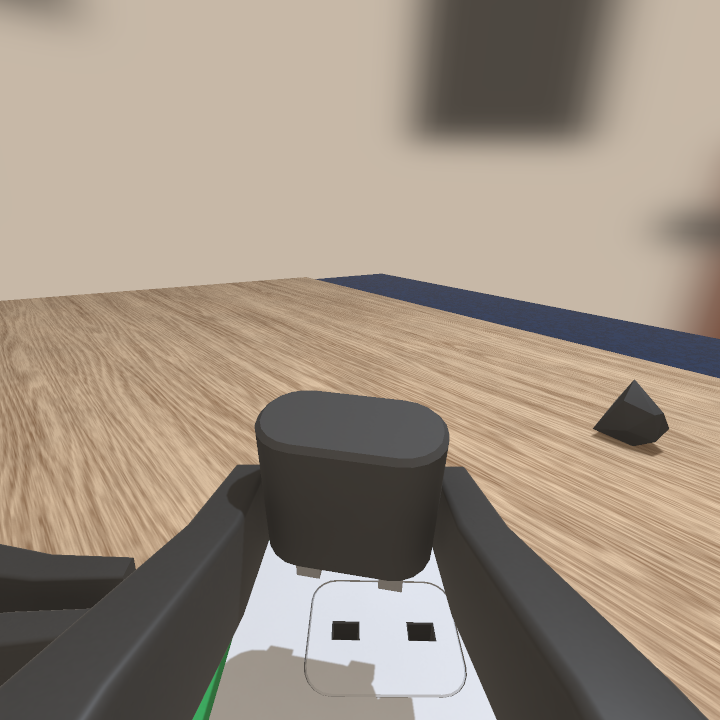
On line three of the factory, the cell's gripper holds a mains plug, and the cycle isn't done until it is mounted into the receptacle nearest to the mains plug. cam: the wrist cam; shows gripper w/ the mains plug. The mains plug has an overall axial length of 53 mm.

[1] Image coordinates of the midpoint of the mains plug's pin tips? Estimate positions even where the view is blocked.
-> (349, 577)
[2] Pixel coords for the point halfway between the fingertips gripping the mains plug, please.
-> (350, 504)
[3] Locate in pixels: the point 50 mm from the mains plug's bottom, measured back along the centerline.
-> (351, 431)
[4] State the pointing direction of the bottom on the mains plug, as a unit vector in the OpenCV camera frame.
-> [-0.03, 0.87, 0.49]
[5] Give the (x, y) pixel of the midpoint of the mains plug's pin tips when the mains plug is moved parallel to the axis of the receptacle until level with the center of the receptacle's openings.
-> (347, 635)
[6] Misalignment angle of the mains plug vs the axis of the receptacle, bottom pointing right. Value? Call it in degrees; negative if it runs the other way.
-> 1
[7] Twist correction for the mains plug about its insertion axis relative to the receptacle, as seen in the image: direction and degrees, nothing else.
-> counterclockwise 10°
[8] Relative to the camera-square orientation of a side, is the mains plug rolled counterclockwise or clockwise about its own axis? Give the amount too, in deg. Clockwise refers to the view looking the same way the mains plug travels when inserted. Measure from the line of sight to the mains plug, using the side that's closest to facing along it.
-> clockwise, 10°
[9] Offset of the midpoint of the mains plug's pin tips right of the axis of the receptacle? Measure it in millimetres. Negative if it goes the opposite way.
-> -10.4
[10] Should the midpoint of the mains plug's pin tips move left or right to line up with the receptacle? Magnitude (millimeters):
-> right, 10.4 mm
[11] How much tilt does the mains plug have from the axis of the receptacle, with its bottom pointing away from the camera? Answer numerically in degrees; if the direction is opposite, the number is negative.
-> 10
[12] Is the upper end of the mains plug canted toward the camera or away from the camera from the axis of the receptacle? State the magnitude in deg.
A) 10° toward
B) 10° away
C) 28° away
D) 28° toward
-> A
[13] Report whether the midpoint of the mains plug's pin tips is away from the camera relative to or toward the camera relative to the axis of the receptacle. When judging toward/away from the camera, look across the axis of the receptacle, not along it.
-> toward
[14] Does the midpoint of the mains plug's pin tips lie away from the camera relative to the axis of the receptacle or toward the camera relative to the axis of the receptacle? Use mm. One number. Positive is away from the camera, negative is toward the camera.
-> -2.2
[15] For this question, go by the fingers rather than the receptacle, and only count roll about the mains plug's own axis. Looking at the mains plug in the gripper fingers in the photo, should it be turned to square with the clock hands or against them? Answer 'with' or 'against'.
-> against
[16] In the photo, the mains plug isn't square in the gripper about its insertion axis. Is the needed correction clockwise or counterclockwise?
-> Counterclockwise
